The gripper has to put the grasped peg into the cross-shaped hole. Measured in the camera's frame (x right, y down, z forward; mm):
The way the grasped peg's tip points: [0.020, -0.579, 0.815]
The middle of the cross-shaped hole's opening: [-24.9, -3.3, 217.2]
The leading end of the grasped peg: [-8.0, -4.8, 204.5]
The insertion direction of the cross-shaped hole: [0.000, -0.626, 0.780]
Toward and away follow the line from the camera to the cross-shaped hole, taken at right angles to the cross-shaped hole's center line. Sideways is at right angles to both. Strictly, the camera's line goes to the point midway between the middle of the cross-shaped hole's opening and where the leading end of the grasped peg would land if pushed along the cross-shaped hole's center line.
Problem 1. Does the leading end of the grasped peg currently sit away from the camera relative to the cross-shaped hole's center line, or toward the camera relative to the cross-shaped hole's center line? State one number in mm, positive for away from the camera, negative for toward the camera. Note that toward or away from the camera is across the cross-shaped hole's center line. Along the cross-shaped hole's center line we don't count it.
-11

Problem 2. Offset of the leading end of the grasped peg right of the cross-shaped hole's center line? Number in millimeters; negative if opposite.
16

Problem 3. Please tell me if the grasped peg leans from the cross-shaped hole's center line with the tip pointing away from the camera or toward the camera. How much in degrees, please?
3° away

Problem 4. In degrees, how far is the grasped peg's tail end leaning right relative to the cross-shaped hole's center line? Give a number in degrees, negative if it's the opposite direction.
-2
